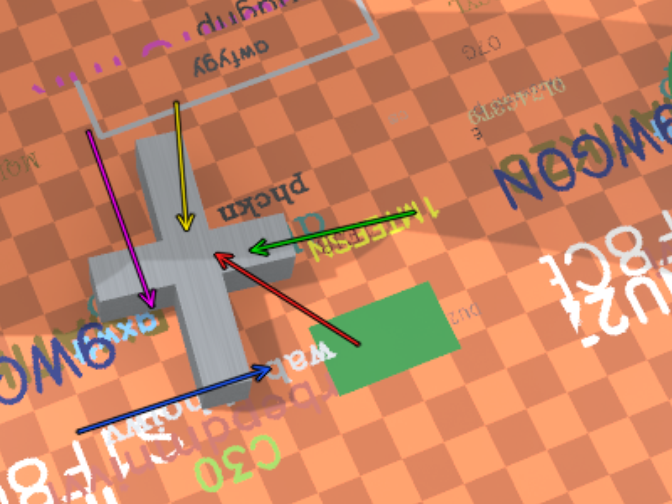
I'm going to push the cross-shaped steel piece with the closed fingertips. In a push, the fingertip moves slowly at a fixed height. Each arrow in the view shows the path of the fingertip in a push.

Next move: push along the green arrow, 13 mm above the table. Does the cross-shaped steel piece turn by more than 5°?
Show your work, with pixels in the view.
The push goes from [414, 212] to [252, 250].
In the view, it goes mostly left.
The center of mass is at [191, 268].
The push's line passes through the center of mass.
Pushing left, through the center of mass, slides it with almost no turn.
Answer: No.
